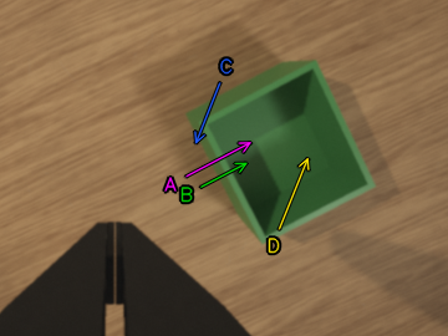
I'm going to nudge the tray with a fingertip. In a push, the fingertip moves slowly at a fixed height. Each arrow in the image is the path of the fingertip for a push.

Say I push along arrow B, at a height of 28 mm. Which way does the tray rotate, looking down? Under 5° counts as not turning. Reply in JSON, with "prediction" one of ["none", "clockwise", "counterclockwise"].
{"prediction": "none"}
